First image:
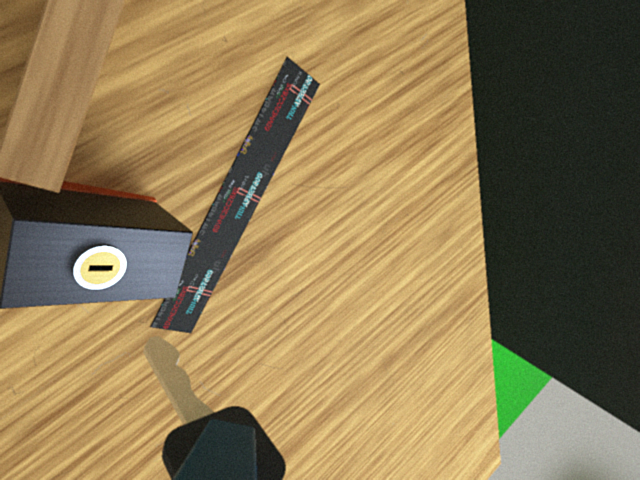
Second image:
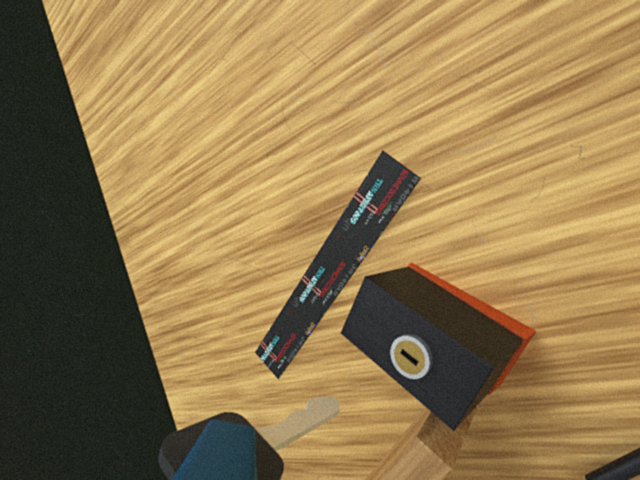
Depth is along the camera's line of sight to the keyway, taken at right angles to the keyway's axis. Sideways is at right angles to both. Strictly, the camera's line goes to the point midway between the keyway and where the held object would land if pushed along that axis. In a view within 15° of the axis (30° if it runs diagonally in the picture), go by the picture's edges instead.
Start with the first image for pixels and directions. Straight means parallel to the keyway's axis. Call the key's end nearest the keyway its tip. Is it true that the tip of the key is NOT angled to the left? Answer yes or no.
yes

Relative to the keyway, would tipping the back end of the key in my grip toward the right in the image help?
Yes

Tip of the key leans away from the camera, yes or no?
No

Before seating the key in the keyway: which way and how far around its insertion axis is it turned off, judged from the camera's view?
counterclockwise 5.9°

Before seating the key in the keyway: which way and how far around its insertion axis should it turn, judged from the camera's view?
clockwise 5.9°
